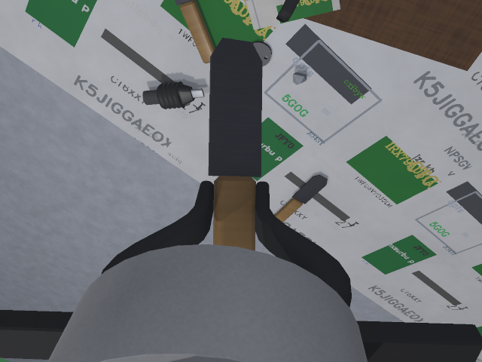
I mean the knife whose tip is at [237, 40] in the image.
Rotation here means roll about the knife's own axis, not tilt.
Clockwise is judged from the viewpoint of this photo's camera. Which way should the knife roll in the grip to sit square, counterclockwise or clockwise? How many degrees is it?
22° counterclockwise
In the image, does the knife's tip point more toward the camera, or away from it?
away
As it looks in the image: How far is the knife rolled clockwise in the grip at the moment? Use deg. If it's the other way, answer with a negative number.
22
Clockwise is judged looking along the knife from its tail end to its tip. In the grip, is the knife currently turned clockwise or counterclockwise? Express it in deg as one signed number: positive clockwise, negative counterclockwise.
22
